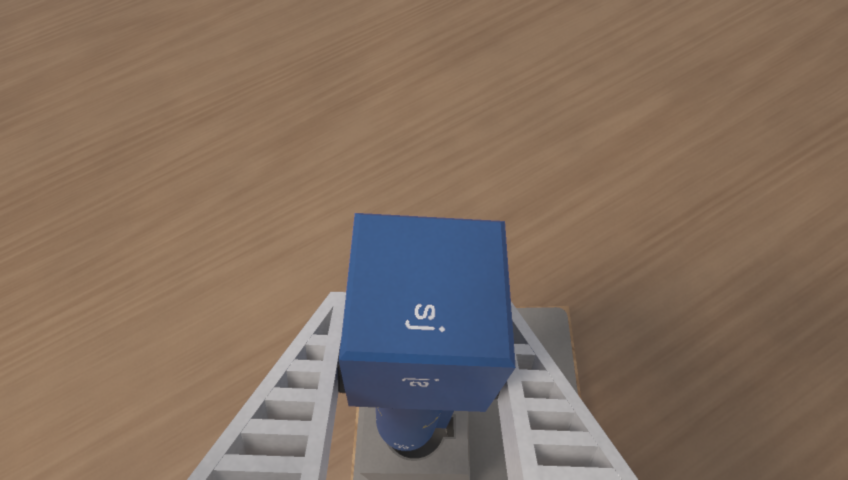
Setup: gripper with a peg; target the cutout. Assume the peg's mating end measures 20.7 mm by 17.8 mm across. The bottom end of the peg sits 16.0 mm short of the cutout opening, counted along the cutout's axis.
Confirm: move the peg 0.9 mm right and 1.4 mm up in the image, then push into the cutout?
No. Tilt the peg's back end 9 degrees left, pivoting on its tip. Then make that move, and push it straight in.
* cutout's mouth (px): (414, 426)
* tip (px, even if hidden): (406, 419)
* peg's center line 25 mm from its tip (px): (410, 396)
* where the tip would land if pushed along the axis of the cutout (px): (412, 430)
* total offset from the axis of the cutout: 1.6 mm
